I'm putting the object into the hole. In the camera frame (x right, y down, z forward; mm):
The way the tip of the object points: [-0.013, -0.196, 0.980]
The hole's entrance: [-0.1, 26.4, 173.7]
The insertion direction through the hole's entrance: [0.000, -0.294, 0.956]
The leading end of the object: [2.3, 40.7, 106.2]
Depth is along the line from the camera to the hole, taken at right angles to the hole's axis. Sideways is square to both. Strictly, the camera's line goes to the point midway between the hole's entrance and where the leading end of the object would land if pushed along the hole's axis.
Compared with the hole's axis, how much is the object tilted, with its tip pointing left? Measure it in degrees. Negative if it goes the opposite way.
1
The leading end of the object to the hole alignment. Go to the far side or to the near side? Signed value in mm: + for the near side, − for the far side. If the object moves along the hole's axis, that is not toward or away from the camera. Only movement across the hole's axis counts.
-6.1
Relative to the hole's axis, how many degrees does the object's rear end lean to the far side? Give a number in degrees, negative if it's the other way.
-6
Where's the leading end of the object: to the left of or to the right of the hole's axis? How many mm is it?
2.5 mm right
